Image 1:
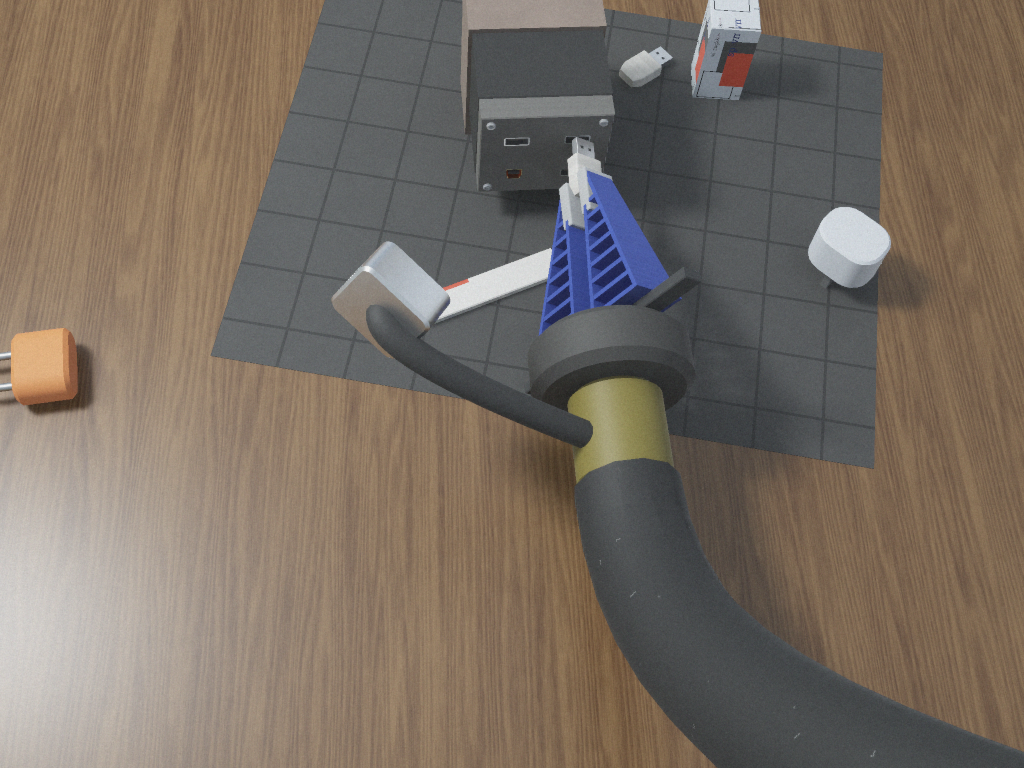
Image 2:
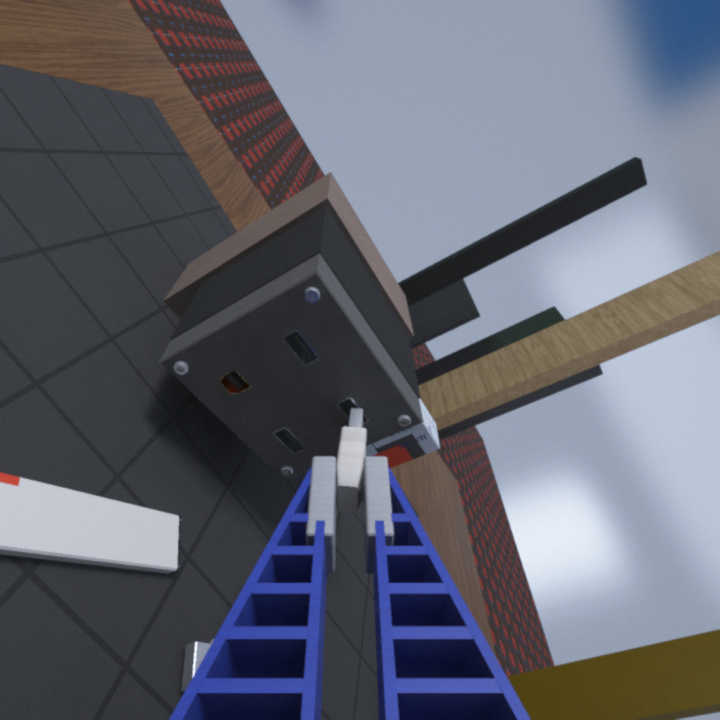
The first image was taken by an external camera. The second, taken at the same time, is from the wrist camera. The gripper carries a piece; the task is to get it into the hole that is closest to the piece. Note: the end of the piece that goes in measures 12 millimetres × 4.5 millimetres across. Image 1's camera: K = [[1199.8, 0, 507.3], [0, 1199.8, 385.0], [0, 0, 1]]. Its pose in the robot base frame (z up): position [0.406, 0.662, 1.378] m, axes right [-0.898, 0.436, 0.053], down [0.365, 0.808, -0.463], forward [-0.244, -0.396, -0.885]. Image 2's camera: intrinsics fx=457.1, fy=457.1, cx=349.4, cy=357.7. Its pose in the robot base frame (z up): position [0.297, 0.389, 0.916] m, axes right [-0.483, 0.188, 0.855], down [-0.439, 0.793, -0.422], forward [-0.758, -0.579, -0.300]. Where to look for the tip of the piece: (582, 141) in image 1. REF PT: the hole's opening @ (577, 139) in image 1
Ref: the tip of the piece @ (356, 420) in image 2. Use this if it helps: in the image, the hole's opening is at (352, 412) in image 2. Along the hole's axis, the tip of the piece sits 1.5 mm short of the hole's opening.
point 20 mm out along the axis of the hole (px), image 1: (581, 168)
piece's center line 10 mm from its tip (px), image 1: (583, 157)
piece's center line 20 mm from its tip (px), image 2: (351, 461)
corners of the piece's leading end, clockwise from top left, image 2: (350, 407), (363, 408), (362, 431), (350, 431)
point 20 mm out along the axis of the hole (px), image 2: (353, 453)
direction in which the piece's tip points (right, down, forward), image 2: [0.09, -0.59, 0.80]
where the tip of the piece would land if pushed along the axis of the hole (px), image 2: (356, 417)
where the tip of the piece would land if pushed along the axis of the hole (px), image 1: (582, 139)
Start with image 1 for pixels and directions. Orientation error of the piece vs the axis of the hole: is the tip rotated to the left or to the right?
right
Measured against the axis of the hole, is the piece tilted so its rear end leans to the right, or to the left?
left
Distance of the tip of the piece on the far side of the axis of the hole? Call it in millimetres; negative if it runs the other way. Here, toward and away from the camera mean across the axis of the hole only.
1
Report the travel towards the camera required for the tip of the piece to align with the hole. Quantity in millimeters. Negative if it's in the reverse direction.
1
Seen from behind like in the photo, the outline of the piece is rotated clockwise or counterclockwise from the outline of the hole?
clockwise
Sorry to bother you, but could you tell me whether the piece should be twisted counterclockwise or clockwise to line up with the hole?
Counterclockwise
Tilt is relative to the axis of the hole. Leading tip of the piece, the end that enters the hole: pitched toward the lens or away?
Toward the lens
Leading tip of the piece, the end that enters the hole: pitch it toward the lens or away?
Away
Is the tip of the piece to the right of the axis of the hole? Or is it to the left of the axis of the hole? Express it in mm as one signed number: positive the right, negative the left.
3
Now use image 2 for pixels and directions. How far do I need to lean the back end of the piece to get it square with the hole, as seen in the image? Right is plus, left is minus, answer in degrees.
5°
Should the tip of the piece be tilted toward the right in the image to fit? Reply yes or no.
no
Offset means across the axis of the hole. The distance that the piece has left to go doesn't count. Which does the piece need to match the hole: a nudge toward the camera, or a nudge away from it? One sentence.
It needs a nudge toward the camera.
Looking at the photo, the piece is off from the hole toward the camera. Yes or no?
No
